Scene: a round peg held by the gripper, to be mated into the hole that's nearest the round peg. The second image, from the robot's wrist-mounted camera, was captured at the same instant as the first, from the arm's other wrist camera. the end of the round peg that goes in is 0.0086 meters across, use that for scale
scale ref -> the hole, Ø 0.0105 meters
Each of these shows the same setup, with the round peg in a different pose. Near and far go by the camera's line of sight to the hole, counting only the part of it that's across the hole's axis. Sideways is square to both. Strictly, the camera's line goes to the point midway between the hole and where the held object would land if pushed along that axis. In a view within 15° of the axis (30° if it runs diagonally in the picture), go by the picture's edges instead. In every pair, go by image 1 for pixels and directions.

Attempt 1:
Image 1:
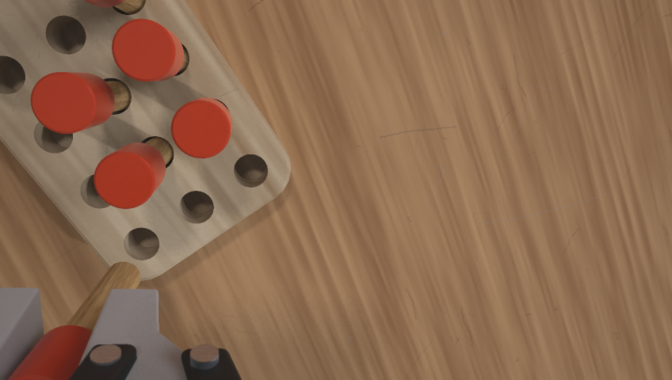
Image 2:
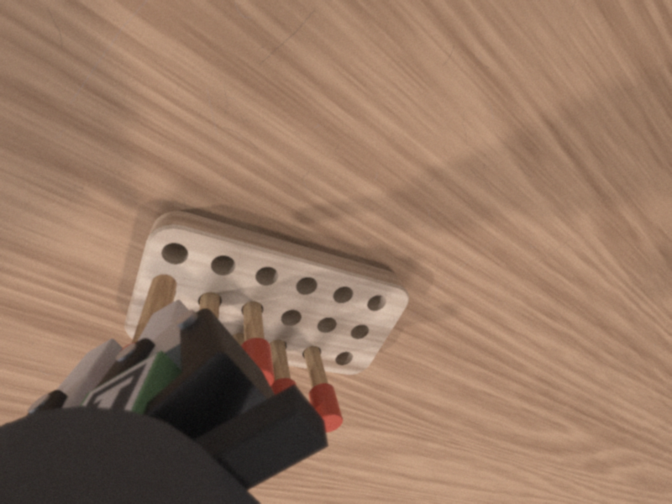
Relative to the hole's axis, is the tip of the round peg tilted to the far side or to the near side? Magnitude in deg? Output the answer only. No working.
2.9° to the near side
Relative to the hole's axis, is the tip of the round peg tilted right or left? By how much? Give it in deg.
1.2° right
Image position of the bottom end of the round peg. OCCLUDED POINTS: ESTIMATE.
(124, 275)
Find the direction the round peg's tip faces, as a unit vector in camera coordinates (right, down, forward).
[-0.12, -0.23, 0.96]
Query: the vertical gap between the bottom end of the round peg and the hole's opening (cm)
2.37

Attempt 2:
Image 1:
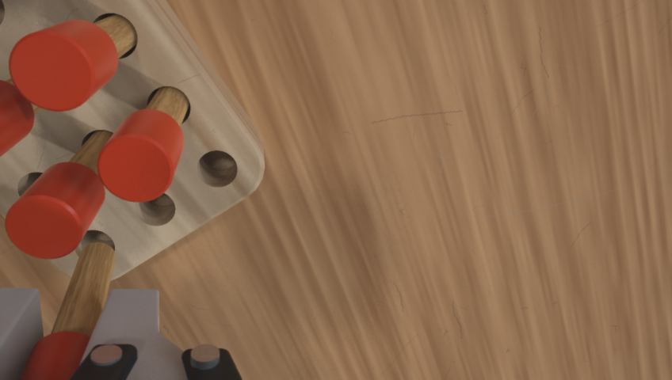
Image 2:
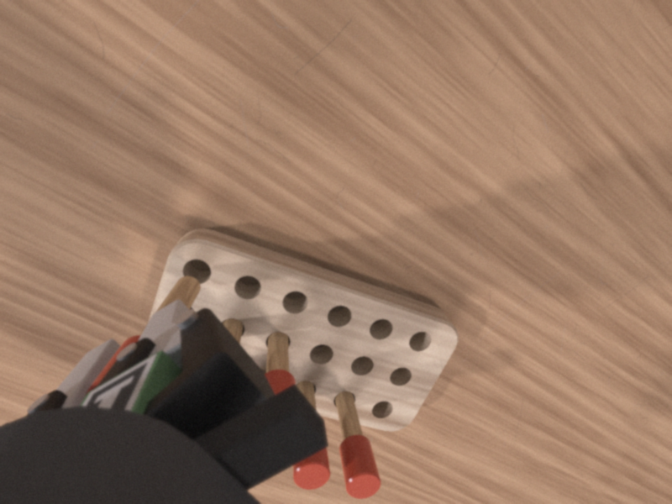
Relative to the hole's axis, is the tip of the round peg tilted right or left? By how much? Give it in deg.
4.7° left
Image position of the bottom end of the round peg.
(98, 255)
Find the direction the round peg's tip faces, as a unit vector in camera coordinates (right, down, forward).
[-0.24, -0.39, 0.89]
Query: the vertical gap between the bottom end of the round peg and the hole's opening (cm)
0.68

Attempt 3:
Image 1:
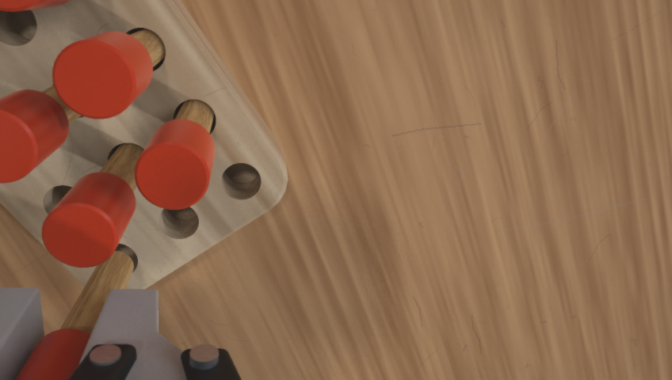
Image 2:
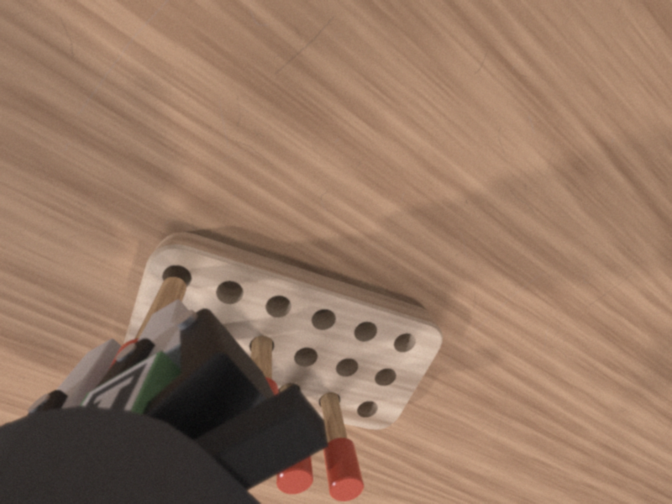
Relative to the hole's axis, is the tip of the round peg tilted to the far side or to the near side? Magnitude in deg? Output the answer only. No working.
1.7° to the far side
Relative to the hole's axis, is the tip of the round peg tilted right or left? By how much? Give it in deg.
0.8° right
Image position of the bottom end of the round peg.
(117, 264)
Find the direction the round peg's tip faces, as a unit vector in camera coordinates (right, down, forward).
[-0.15, -0.32, 0.93]
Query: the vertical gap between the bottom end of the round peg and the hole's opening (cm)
0.44

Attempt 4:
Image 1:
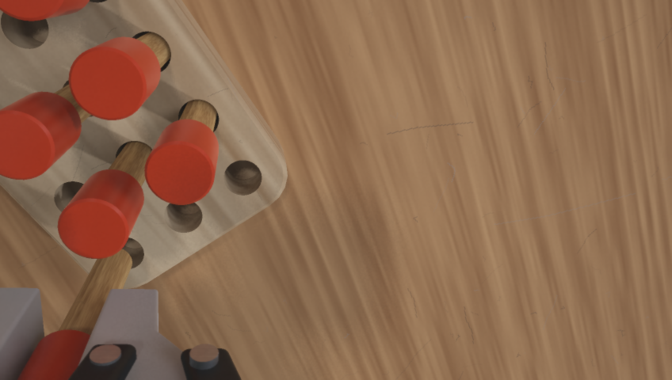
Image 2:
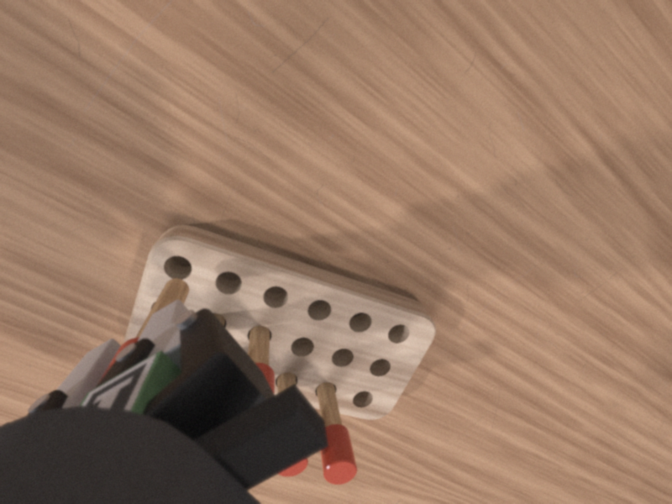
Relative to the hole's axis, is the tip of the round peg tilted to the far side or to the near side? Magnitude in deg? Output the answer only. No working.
0.6° to the far side
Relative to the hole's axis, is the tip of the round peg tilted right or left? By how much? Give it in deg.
0.0°
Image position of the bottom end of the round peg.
(115, 260)
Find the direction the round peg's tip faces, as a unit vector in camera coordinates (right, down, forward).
[-0.16, -0.35, 0.92]
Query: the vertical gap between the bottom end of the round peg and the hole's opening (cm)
1.11

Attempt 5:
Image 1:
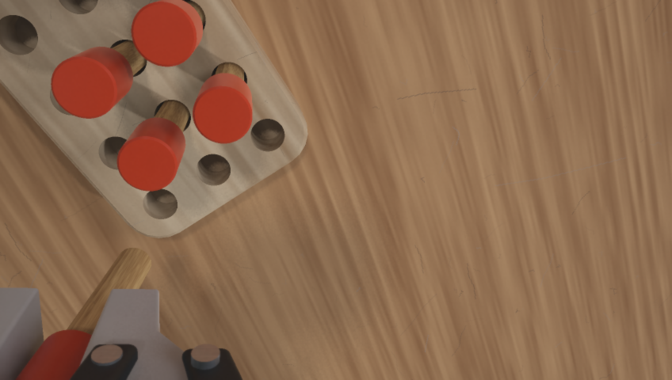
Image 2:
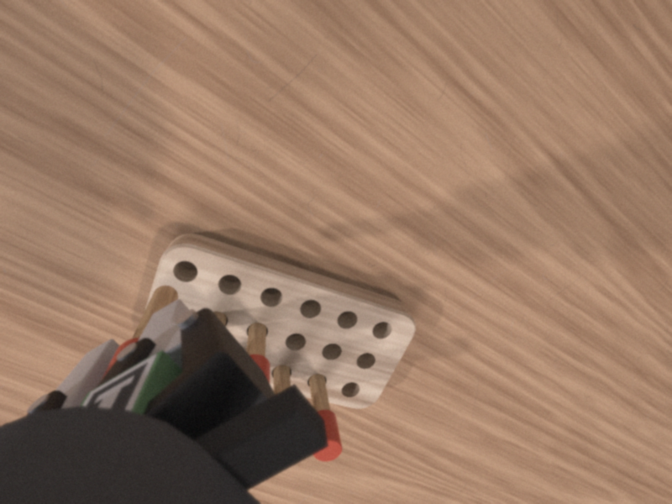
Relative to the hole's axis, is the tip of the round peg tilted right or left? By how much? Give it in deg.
5.7° right
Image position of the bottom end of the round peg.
(135, 261)
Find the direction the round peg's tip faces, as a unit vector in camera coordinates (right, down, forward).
[-0.05, -0.35, 0.94]
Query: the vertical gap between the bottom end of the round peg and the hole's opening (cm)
3.01

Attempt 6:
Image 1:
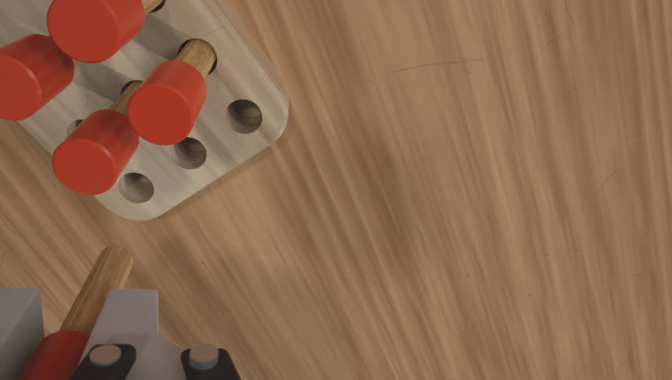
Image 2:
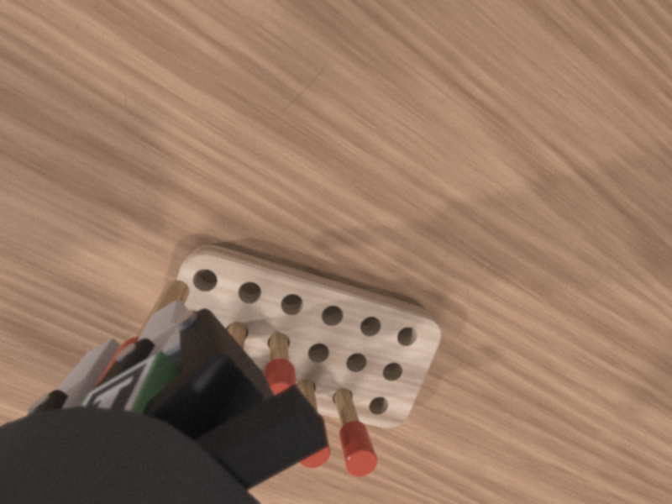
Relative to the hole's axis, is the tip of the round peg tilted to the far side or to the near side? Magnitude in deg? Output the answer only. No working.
8.4° to the far side
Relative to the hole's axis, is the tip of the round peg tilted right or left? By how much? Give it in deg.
0.9° left
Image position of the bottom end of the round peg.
(116, 258)
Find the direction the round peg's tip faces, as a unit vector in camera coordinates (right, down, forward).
[-0.15, -0.37, 0.92]
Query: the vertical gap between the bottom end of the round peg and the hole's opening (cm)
2.65
